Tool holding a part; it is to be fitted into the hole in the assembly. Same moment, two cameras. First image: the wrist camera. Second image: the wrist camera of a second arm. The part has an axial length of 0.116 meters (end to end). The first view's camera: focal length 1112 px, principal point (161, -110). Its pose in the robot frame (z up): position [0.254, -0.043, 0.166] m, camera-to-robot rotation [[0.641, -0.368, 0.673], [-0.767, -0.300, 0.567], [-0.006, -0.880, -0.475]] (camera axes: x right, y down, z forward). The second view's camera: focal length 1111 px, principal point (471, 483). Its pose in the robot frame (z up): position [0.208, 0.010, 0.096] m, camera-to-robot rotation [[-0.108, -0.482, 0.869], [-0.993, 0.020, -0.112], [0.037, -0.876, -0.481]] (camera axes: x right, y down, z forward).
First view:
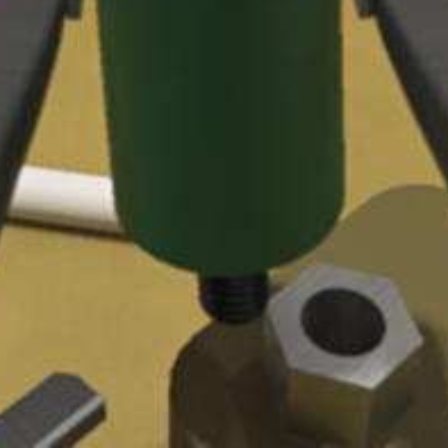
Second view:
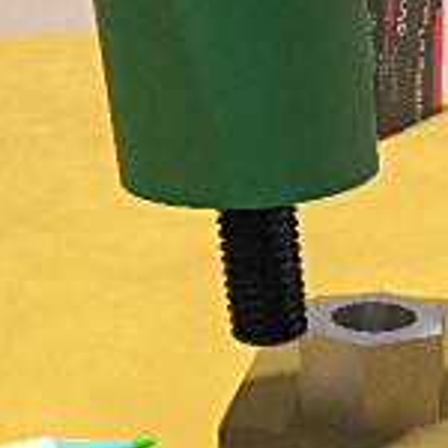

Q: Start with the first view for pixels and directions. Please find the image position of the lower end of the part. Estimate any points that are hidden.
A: (234, 298)
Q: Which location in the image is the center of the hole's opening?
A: (342, 321)
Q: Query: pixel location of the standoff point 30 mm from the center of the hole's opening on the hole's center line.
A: (360, 150)
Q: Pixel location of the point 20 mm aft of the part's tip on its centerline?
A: (228, 189)
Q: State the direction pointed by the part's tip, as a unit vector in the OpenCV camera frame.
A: [0.07, 0.88, 0.47]
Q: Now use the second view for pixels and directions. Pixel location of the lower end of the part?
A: (270, 332)
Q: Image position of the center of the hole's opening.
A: (373, 316)
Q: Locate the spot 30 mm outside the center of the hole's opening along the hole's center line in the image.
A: (372, 81)
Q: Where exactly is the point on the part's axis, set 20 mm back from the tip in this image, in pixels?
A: (252, 174)
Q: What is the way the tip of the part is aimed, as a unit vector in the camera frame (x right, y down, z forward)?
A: [0.01, 0.86, 0.52]
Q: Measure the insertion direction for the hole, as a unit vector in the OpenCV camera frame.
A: [-0.04, 0.88, 0.48]
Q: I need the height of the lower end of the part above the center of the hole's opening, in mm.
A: 0.4
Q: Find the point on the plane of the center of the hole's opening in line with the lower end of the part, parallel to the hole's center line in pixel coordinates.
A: (270, 335)
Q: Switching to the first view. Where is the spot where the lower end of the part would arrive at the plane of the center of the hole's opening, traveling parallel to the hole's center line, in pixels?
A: (234, 301)
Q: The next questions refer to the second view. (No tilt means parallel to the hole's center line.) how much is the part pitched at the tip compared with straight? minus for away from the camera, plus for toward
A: -2°
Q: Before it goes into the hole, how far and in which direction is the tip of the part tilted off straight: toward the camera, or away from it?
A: 2° away from the camera
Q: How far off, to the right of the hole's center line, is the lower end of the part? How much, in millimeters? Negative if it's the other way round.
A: -13.5
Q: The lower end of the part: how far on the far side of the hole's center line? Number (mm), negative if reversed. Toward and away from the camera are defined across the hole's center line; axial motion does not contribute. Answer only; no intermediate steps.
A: -6.3
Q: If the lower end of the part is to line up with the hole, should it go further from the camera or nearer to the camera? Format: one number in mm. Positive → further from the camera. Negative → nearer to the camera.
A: +6.3
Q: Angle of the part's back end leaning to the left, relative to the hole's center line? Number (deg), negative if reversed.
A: +3
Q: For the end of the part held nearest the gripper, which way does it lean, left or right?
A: left
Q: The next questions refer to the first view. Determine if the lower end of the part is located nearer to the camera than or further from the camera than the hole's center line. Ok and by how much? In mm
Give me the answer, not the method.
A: 1.2 mm further
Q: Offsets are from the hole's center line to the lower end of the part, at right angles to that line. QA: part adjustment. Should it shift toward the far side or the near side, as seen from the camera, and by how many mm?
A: Near side, 1.2 mm
